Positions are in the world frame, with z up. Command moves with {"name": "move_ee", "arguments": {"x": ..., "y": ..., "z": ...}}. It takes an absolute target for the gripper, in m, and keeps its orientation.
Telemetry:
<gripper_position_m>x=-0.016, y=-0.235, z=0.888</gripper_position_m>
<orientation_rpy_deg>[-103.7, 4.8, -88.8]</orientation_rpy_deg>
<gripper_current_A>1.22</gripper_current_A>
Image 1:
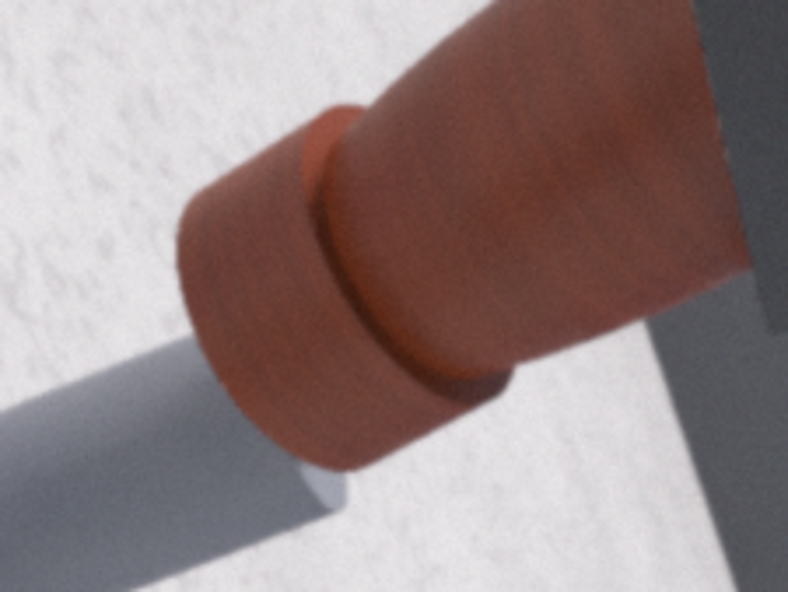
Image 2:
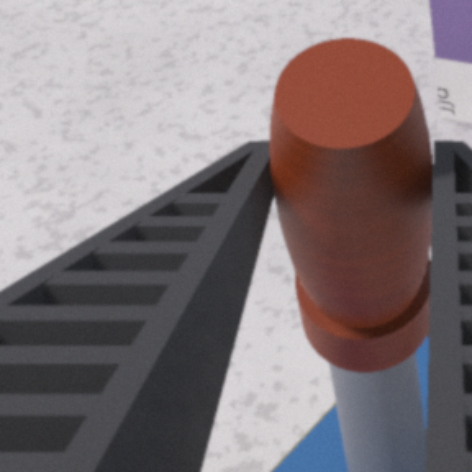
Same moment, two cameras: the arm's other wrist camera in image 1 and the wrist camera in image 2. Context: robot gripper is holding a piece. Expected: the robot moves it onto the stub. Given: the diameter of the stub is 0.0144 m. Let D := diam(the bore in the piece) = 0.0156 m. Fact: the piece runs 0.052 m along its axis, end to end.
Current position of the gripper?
x=-0.016, y=-0.235, z=0.888
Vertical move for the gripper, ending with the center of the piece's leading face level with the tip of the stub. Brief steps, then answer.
Now at x=-0.016, y=-0.235, z=0.888
Move by x=0.000, y=0.000, z=-0.004
x: -0.016 + 0.000 = -0.016
y: -0.235 + 0.000 = -0.235
z: 0.888 - 0.004 = 0.884
Answer: {"name": "move_ee", "arguments": {"x": -0.016, "y": -0.235, "z": 0.884}}
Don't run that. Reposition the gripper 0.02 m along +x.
{"name": "move_ee", "arguments": {"x": 0.004, "y": -0.235, "z": 0.888}}
